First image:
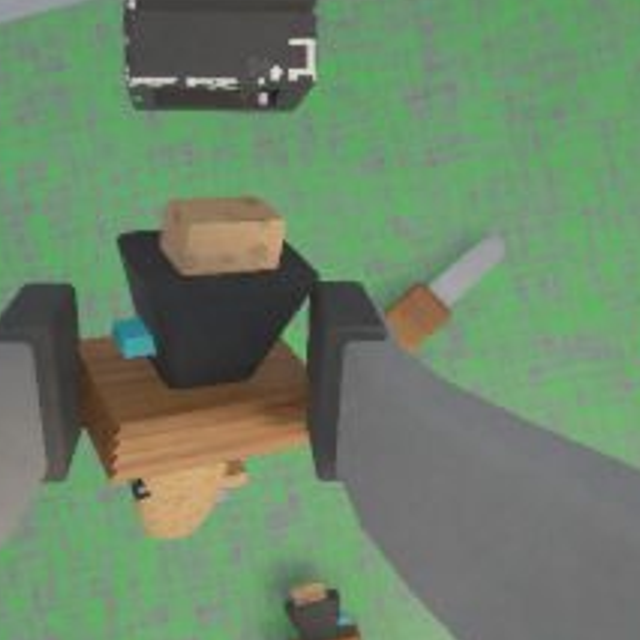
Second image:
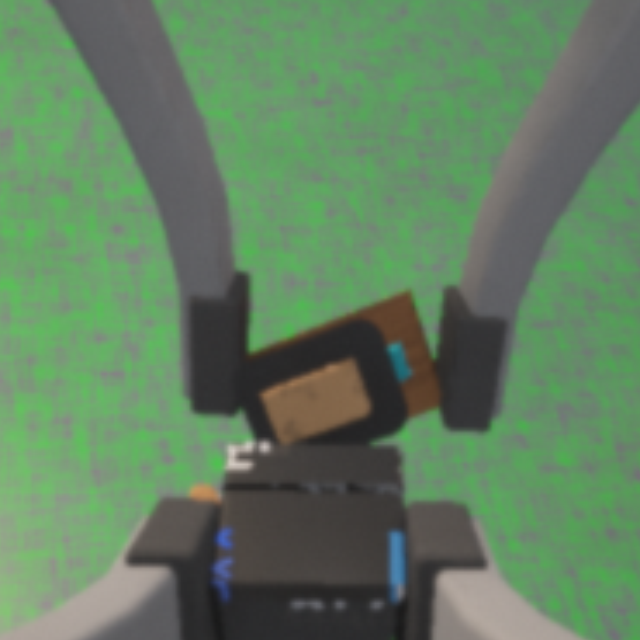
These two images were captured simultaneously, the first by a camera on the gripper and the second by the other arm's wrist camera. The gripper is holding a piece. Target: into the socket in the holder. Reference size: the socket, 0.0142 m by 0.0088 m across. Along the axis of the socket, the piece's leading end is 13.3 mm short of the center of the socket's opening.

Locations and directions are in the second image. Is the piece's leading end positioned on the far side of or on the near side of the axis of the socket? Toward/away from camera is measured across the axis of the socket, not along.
Near side
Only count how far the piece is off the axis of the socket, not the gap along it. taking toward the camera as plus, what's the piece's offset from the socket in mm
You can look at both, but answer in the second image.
+3.2 mm
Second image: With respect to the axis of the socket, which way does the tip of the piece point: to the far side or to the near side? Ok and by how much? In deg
27 degrees to the near side
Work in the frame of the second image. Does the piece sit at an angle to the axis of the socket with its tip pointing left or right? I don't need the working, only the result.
Left
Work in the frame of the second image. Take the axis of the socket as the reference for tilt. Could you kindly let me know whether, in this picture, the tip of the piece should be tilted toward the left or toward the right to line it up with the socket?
The tip should be tilted toward the right.
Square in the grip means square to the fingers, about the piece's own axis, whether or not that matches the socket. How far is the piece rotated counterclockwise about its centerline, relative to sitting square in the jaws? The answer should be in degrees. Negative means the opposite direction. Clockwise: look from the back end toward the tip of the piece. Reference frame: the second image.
-25
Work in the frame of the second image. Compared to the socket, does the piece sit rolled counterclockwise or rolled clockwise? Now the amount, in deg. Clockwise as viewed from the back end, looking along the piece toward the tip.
23 degrees clockwise
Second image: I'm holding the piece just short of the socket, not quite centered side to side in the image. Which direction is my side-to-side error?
Leftward.
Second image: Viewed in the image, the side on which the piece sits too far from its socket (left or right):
Left
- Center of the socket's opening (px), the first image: x=217, y=98
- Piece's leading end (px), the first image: x=226, y=209
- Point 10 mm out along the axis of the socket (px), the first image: x=218, y=183
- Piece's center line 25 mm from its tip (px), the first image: x=197, y=379
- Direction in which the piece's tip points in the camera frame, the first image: [0.16, -0.81, -0.57]
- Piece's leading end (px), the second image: x=312, y=406
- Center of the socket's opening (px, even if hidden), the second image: x=316, y=491
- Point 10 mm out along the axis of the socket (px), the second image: x=318, y=441
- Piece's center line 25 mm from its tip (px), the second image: x=339, y=381
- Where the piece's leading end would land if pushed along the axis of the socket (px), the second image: x=309, y=471
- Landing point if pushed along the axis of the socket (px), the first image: x=226, y=92
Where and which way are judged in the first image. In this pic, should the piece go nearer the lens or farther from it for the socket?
Farther
